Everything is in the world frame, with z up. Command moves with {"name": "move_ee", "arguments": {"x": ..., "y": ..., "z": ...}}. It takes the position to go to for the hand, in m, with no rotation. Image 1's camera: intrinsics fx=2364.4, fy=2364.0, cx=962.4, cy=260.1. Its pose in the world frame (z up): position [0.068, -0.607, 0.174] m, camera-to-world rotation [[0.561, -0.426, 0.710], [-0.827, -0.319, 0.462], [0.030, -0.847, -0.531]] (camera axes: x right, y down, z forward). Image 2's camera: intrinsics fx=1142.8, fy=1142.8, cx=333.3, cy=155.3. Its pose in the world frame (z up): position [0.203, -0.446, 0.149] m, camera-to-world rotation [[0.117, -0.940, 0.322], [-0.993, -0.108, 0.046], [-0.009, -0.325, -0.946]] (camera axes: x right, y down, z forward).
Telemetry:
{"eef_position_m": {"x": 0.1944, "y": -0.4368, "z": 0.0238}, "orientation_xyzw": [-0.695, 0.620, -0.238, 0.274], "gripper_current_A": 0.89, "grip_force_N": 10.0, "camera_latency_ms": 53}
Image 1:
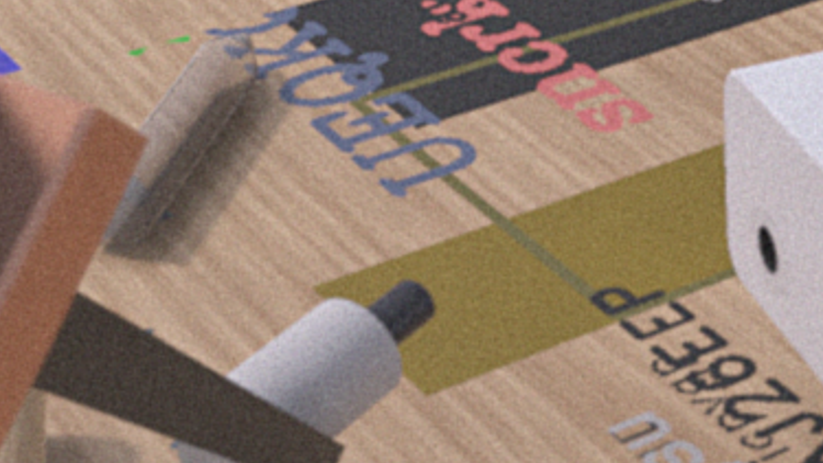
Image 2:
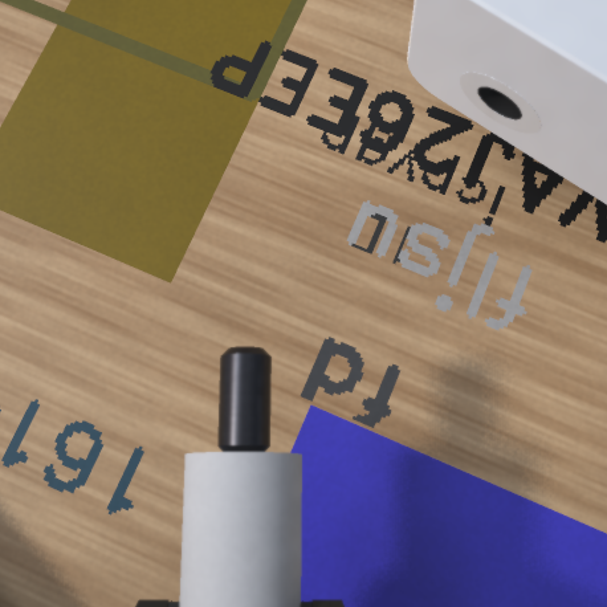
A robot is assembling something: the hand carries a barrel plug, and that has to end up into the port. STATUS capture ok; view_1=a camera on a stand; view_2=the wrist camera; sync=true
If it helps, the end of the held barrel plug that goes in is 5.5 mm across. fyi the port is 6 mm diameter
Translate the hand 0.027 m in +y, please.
{"name": "move_ee", "arguments": {"x": 0.1944, "y": -0.4098, "z": 0.0238}}
